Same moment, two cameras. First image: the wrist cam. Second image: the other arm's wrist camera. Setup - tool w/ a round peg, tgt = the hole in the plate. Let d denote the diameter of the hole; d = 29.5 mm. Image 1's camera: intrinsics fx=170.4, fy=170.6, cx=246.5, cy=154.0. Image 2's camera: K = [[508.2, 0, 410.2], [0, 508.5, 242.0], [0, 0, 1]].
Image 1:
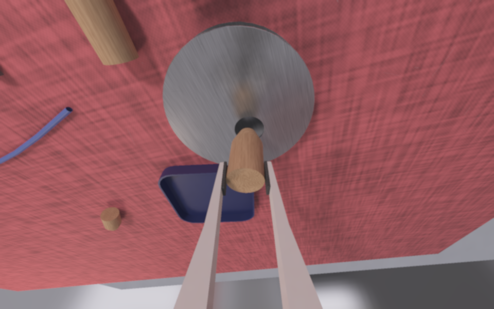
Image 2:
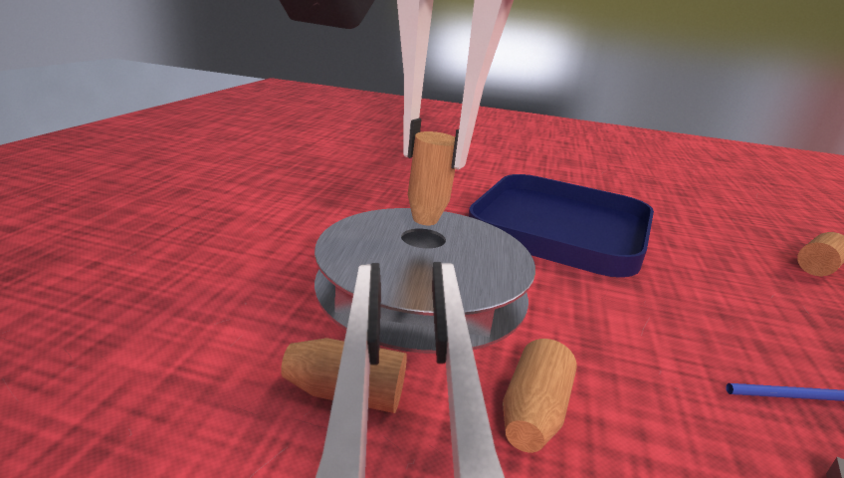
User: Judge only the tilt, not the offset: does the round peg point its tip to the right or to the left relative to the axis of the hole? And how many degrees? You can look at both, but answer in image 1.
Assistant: Right, 3°
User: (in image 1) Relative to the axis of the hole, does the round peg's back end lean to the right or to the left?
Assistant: Left
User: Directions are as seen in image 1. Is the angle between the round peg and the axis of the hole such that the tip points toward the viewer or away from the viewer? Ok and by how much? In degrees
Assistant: Away, 1°
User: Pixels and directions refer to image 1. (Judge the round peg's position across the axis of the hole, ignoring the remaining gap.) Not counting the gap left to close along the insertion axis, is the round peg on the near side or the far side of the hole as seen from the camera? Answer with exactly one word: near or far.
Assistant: near
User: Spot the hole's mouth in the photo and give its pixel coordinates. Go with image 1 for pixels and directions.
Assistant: [249, 129]
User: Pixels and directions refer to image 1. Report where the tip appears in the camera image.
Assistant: [247, 135]
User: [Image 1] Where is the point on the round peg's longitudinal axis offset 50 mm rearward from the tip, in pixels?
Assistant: [245, 178]
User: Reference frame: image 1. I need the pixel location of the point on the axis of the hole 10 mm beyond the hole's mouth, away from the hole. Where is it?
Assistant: [249, 135]
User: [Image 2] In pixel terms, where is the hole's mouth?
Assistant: [423, 238]
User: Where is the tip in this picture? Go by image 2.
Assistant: [425, 219]
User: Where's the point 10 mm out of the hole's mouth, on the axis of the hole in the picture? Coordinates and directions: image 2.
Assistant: [424, 224]
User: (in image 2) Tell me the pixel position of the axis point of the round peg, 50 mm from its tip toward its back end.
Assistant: [436, 143]
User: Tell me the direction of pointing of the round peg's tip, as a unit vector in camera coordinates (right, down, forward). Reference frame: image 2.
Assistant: [-0.12, 0.88, 0.47]
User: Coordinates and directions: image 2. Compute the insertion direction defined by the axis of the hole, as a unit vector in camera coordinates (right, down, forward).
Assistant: [-0.08, 0.89, 0.44]
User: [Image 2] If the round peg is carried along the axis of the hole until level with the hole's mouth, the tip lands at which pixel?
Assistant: [422, 241]
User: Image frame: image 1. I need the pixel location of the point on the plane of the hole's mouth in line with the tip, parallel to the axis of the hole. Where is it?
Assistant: [247, 125]
